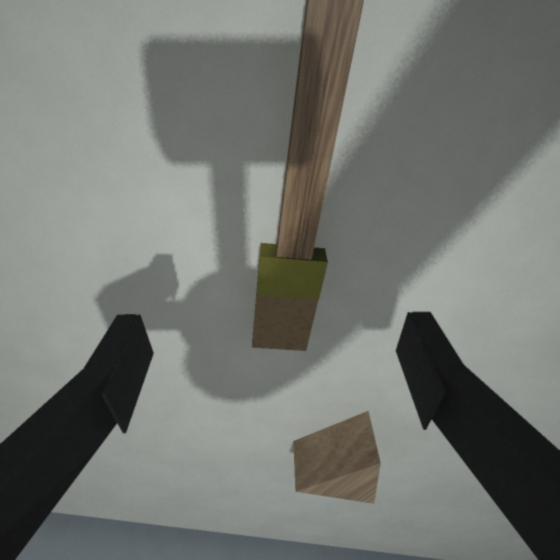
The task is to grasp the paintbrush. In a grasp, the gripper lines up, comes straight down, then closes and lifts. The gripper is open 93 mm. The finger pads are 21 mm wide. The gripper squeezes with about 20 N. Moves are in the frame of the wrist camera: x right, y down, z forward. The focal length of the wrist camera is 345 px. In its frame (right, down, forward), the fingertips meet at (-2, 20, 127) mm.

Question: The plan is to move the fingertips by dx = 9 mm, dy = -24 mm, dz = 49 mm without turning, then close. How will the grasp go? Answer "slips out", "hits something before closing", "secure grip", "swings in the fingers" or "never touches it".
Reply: never touches it

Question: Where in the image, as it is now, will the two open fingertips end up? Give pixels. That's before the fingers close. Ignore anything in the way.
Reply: (201, 271) and (384, 269)

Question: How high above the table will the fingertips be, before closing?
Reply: 17 mm

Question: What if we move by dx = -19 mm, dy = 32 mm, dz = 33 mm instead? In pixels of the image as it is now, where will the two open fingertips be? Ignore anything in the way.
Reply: (134, 392) and (335, 390)

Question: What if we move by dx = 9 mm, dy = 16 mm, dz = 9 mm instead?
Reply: (178, 372) and (414, 370)
